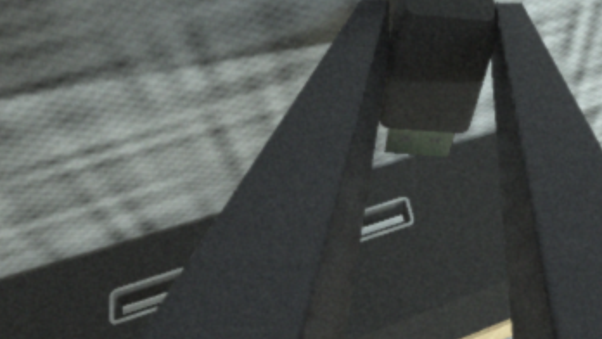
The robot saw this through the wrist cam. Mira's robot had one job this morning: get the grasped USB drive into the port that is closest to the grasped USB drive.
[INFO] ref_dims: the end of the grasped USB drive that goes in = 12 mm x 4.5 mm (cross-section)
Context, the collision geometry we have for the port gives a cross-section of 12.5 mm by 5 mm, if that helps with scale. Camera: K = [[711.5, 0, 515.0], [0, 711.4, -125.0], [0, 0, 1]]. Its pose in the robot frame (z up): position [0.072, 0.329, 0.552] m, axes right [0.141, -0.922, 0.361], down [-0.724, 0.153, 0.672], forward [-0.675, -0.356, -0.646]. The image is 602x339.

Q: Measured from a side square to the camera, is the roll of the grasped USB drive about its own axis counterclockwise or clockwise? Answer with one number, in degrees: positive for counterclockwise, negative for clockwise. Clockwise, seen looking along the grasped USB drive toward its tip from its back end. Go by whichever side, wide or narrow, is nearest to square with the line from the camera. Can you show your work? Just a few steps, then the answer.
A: Across its tip, its midline runs from (385, 142) to (448, 146)
Square to the camera, that would run from (385, 137) to (448, 150)
So it's rolled about 9° counterclockwise
=> 9

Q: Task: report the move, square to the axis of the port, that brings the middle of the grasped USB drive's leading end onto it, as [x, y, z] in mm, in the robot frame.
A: [0.0, 6.8, 0.3]

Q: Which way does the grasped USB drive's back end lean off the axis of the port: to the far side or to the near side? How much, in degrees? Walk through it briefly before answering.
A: If it were straight, the grasped USB drive would be seen about 26° from end-on
It's seen about 30° from end-on
Its back end leans 30 - 26 = 4° to the far side, so its tip points to the near side
=> 4 degrees to the far side

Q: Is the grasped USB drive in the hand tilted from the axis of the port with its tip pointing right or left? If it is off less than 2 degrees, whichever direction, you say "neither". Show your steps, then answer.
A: Tip at (417, 144)
30 mm back along its center line: (439, 46)
If it were straight, that would be at (426, 55)
The difference has a component of 13.3 px right
At about 6.26 px/mm, that's 13.3 / 6.26 = 2.1 mm
Its back end leans asin(2.1 / 30) = 4° that way, so its tip points left
=> Left

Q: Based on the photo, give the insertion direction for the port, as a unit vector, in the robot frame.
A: [-1.00, 0.00, 0.00]

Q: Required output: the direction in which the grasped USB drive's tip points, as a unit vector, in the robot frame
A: [-1.00, 0.09, 0.04]

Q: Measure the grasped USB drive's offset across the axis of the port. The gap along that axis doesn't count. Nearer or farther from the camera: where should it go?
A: nearer

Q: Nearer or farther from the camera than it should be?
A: farther

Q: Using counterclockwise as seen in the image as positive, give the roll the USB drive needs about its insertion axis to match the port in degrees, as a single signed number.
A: 19

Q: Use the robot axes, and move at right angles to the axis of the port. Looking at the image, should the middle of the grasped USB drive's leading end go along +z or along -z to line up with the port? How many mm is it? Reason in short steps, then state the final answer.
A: Move right ≈ -6.4 mm, along [0.00, -0.95, 0.31]
Move to the far side ≈ -2.4 mm, along [0.00, -0.31, -0.95]
z: -6.4 × 0.31 + -2.4 × -0.95 = 0.3 mm
=> 0.3 mm +z
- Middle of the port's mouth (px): (379, 219)
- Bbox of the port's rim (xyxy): [347, 199, 411, 241]
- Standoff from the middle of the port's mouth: 29.3 mm
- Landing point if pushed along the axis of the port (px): (410, 207)
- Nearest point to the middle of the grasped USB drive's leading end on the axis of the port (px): (381, 156)
